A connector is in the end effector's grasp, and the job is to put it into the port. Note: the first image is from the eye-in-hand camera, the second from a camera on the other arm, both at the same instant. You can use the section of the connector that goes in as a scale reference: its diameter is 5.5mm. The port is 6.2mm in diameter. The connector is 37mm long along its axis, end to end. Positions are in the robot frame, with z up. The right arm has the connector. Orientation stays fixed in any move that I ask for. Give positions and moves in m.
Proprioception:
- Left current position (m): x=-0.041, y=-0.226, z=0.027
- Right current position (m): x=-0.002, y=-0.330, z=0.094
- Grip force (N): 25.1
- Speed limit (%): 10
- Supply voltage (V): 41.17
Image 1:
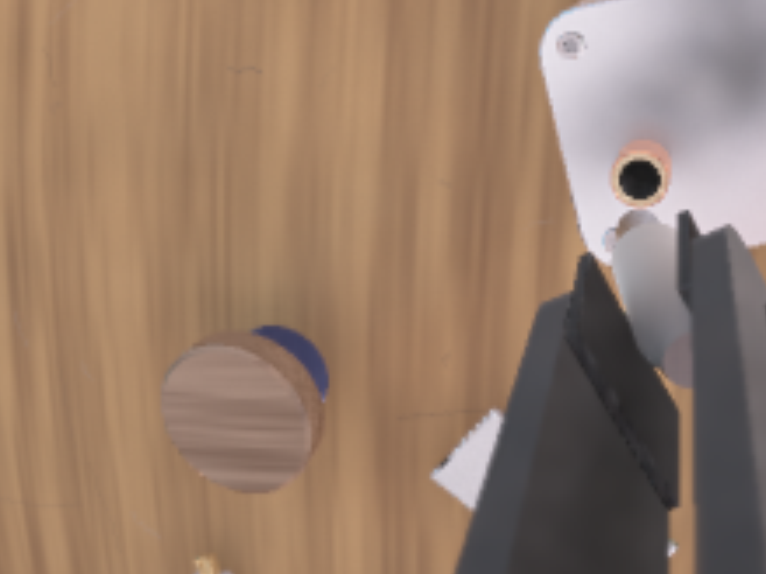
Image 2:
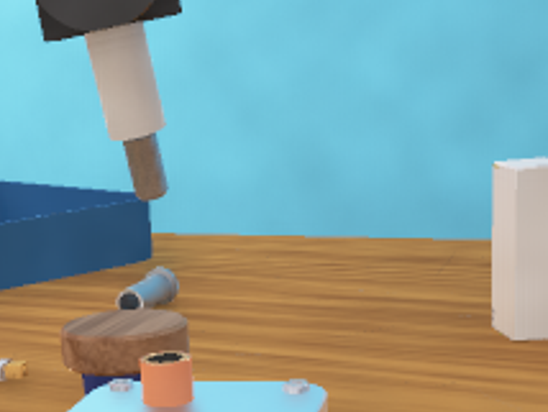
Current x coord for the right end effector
-0.002
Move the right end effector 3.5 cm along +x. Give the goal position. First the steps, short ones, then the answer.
Now at x=-0.002, y=-0.330, z=0.094
Move by x=0.035, y=0.000, z=0.000
x: -0.002 + 0.035 = 0.033
y: -0.330 + 0.000 = -0.330
z: 0.094 + 0.000 = 0.094
Answer: x=0.033, y=-0.330, z=0.094
